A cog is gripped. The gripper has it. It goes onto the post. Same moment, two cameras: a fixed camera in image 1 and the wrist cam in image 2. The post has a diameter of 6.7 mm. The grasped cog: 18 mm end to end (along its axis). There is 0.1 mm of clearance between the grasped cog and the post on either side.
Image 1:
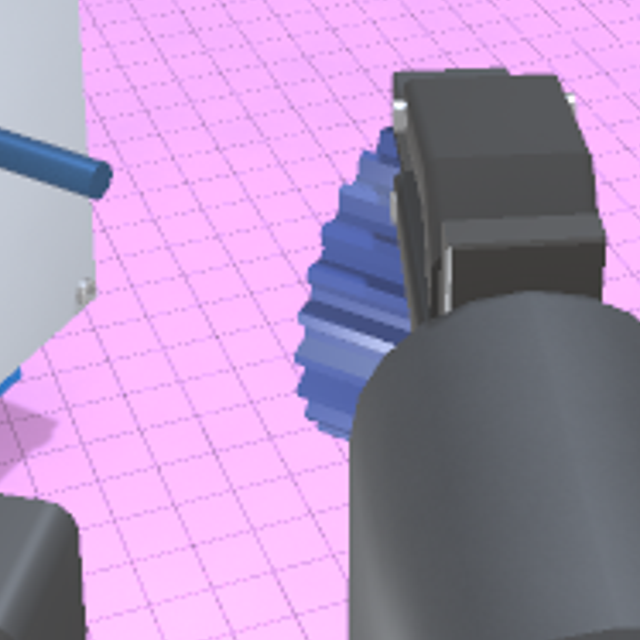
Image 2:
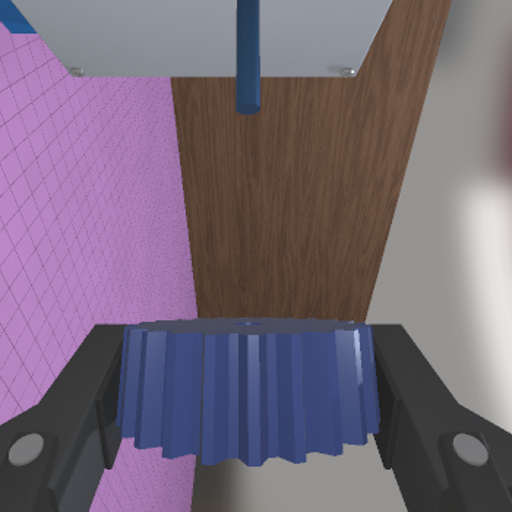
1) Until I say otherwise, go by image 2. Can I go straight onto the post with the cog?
Yes. It's lined up and straight, so guide it straight on.
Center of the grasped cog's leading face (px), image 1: (378, 272)
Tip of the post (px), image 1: (101, 181)
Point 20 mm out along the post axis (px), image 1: (200, 213)
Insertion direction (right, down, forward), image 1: [-0.89, -0.24, 0.39]
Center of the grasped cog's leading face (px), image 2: (248, 323)
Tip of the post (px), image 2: (248, 109)
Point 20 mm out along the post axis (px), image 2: (248, 180)
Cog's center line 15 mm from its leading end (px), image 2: (248, 398)
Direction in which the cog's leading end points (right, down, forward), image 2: [0.00, -0.96, 0.29]
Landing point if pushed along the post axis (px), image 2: (248, 109)
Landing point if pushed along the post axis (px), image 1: (101, 181)
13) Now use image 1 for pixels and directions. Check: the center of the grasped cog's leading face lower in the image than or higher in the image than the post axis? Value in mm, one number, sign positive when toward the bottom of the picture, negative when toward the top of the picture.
0
